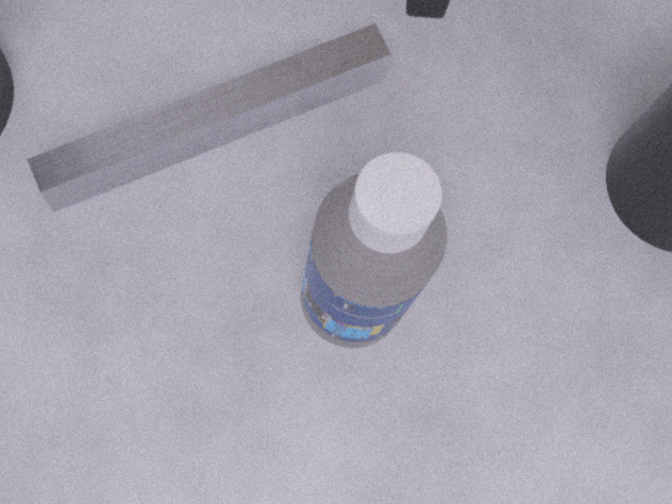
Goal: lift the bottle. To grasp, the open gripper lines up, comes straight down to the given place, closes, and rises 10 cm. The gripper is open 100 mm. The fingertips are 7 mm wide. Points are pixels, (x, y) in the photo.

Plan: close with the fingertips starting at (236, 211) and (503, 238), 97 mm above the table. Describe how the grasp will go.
It's held firmly, and lifts cleanly.
